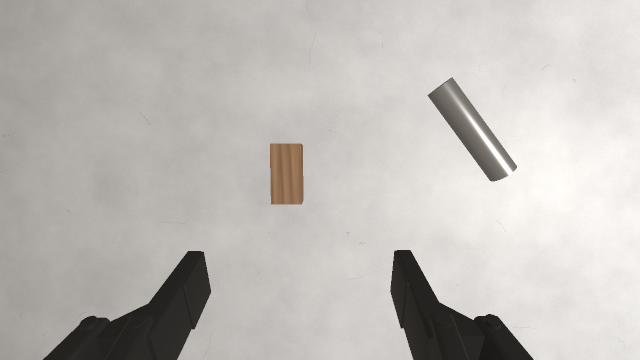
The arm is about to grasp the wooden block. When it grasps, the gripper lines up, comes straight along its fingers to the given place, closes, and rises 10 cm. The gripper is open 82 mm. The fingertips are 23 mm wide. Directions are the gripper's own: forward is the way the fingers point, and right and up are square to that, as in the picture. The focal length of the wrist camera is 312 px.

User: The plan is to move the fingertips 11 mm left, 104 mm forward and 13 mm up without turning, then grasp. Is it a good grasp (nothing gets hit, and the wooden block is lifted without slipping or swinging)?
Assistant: Yes.

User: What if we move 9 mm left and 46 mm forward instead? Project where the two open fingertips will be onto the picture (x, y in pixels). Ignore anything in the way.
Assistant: [219, 219] and [360, 218]

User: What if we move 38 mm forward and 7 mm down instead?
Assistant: [231, 238] and [377, 237]

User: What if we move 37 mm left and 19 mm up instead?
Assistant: [112, 236] and [306, 235]

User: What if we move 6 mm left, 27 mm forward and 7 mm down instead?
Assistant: [215, 249] and [369, 248]

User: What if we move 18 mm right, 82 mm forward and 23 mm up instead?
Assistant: [271, 161] and [396, 160]

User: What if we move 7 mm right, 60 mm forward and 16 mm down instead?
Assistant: [253, 229] and [381, 228]

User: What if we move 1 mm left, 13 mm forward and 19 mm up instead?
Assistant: [209, 220] and [387, 219]

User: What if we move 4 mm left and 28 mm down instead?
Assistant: [208, 318] and [379, 317]
